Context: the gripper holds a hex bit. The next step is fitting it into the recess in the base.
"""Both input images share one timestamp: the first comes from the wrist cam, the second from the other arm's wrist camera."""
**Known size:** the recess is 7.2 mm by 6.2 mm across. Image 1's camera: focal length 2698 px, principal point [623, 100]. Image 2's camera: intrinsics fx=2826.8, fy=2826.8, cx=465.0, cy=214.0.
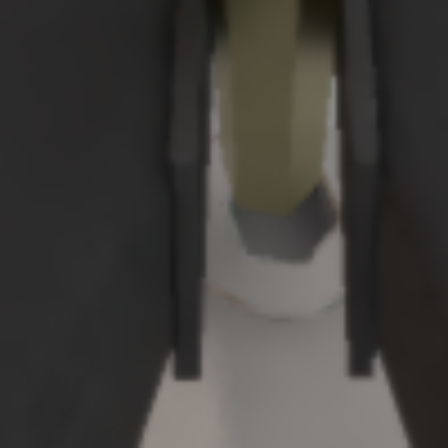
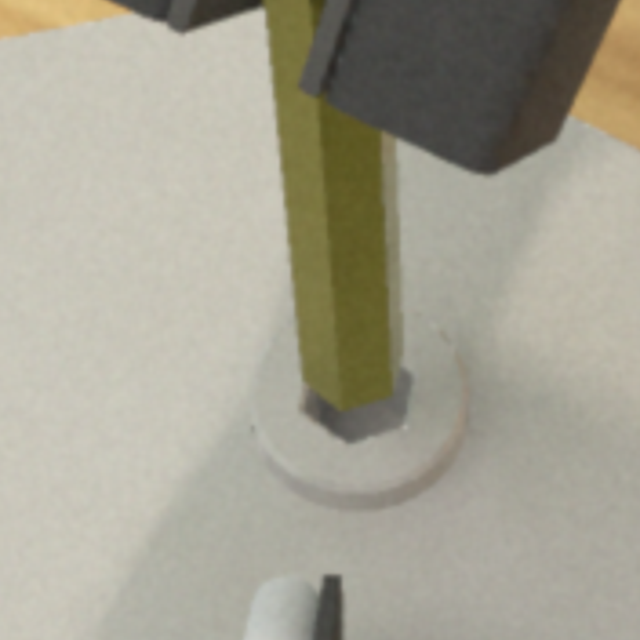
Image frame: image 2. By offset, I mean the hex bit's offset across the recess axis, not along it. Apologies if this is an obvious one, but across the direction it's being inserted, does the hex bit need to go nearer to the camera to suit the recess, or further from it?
further
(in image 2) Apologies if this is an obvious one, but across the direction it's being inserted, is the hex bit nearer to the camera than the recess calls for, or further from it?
nearer
